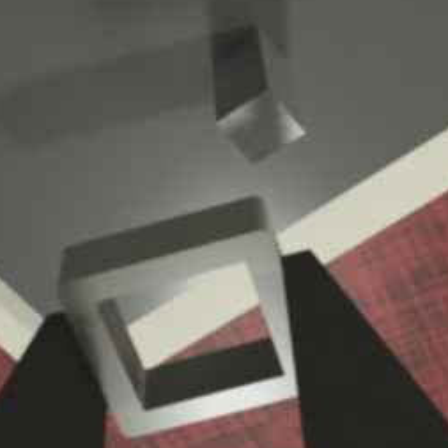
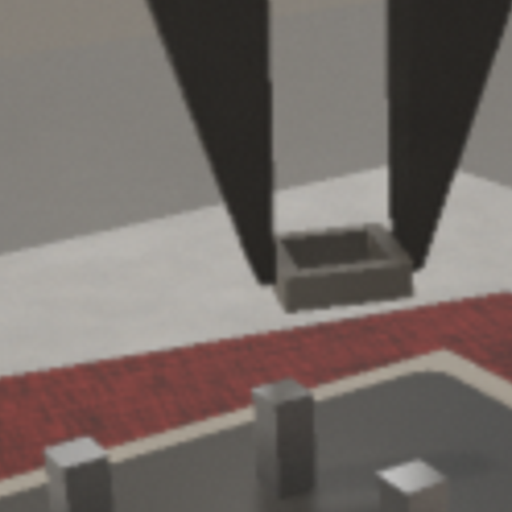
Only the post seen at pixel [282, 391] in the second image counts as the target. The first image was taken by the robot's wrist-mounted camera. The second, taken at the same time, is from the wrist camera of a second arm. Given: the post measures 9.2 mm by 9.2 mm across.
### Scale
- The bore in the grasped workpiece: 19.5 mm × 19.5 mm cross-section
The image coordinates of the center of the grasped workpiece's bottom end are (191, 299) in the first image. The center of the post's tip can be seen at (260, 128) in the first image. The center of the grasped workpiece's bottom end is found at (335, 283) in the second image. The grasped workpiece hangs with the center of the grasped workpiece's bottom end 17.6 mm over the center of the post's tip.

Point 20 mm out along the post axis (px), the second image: (278, 301)
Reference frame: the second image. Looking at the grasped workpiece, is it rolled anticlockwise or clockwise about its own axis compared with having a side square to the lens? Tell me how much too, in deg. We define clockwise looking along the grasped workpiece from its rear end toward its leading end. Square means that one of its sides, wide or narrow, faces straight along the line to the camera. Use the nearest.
Anticlockwise, 12°
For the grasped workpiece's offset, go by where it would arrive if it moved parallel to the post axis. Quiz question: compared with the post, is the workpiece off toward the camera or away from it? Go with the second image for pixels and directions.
Away from it
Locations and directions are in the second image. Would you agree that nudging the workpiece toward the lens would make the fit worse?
No
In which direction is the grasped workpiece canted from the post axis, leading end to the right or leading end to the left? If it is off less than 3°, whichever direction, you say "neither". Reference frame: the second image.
neither
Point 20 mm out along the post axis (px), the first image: (272, 209)
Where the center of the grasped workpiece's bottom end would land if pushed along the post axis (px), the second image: (337, 359)
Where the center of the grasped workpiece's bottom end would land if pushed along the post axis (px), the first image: (189, 221)
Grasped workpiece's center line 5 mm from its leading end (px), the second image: (334, 261)
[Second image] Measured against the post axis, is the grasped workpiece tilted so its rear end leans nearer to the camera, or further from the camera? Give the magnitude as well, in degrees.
0°
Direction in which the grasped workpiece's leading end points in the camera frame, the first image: [-0.05, -0.44, 0.90]
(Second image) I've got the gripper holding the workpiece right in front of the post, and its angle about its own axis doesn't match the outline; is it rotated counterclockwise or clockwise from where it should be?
It's rotated 20° clockwise from where it should be.
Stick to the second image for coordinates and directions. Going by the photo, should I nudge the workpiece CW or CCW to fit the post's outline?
Nudge it 20° CCW.
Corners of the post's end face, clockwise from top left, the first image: (216, 123), (268, 88), (304, 132), (253, 165)
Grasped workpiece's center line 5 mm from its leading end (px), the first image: (191, 325)
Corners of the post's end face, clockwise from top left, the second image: (252, 389), (290, 378), (313, 393), (275, 404)
